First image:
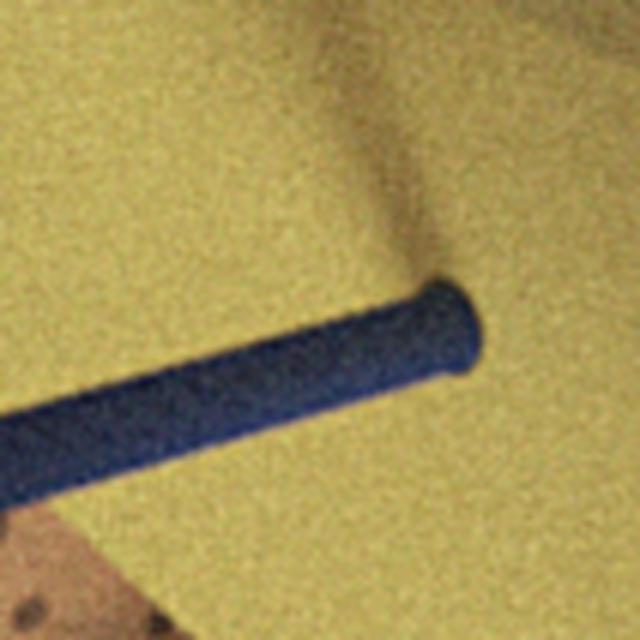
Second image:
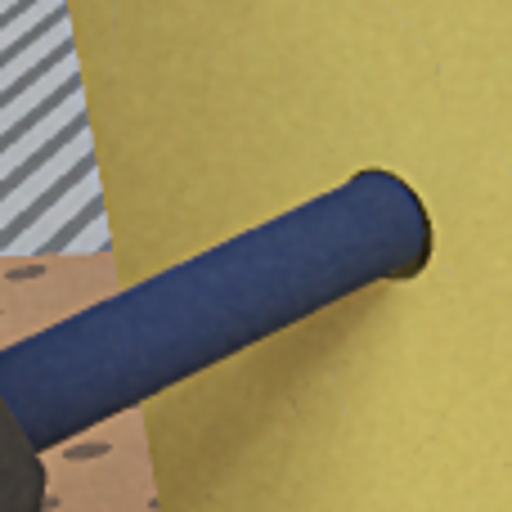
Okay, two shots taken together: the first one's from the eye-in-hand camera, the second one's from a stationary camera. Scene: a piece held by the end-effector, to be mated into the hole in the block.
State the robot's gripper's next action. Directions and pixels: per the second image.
It's lined up and straight, so slide it straight in.

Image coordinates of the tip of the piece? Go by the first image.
(449, 329)

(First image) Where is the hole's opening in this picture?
(448, 326)

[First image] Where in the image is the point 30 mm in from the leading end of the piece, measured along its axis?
(38, 452)

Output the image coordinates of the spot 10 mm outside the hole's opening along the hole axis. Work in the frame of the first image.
(321, 363)

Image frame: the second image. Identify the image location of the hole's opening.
(386, 225)

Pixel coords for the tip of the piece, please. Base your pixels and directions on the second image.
(383, 220)

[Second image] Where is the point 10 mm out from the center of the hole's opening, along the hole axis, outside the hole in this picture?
(268, 283)

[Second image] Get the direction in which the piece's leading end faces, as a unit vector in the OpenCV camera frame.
[0.54, -0.38, 0.75]

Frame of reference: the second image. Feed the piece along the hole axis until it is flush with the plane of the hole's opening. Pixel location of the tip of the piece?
(385, 219)

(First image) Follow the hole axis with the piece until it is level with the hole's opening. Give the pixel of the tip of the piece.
(451, 328)
